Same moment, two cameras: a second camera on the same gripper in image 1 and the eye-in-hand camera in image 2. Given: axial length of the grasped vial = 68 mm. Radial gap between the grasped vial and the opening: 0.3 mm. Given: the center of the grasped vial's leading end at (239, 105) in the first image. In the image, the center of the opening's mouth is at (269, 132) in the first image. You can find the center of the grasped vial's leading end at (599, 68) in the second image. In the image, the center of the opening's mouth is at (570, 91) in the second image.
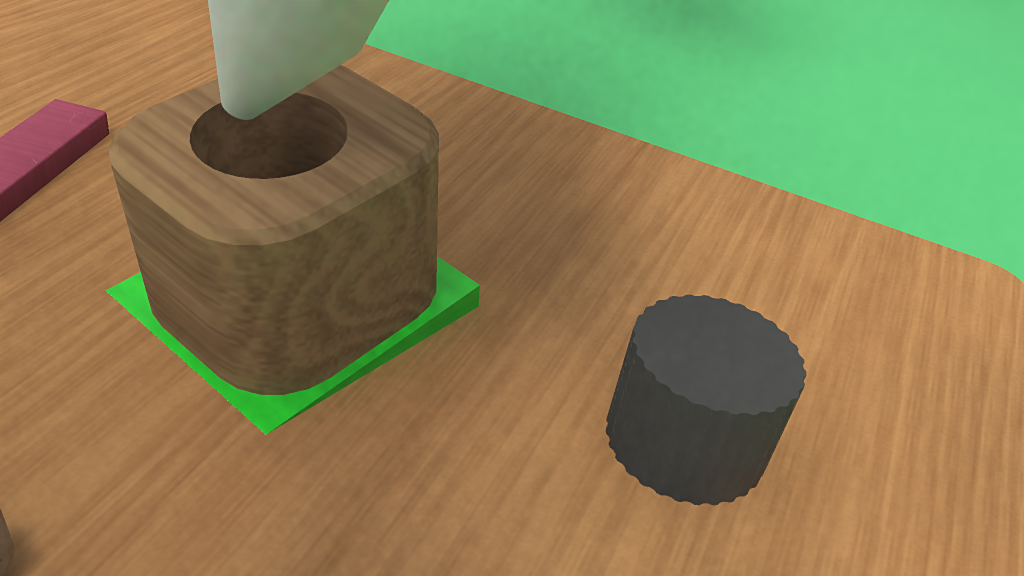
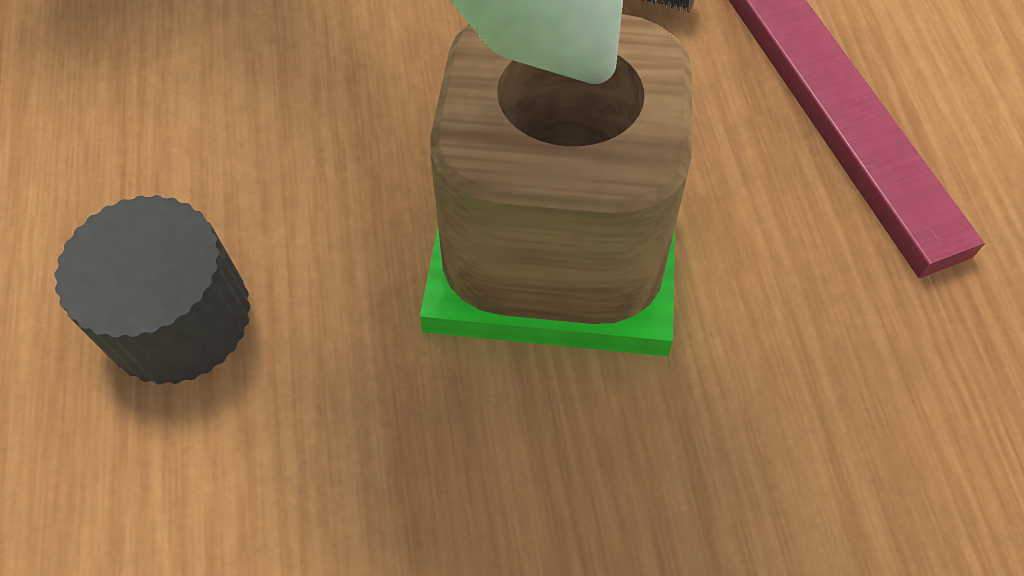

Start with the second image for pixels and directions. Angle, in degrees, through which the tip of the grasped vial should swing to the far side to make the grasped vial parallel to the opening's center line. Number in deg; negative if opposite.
-15

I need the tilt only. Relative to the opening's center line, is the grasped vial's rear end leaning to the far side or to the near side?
Near side

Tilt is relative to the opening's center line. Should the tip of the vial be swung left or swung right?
It should be swung left.

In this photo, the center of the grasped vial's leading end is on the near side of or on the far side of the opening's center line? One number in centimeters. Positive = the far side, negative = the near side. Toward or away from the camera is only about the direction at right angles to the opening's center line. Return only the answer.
0.18

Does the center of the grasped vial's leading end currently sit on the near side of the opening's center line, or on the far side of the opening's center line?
Far side

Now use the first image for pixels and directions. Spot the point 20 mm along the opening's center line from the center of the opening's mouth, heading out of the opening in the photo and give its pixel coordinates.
(253, 5)

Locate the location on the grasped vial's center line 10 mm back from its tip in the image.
(263, 55)

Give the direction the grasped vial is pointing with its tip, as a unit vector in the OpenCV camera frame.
[-0.52, 0.56, 0.65]

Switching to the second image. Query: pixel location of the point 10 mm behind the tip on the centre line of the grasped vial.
(574, 30)

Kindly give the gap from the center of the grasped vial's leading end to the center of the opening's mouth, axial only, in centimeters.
0.35 cm

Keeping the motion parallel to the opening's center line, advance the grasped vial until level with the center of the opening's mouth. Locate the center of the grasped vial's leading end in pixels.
(597, 85)

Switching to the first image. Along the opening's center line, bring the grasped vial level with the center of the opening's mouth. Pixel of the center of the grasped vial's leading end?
(242, 126)

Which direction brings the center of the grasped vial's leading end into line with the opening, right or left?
Right

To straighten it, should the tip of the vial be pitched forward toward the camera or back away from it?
The tip should be pitched forward toward the camera.

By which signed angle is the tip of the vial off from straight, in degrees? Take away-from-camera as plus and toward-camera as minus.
+13°

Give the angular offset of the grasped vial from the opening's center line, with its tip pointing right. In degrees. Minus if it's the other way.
-25
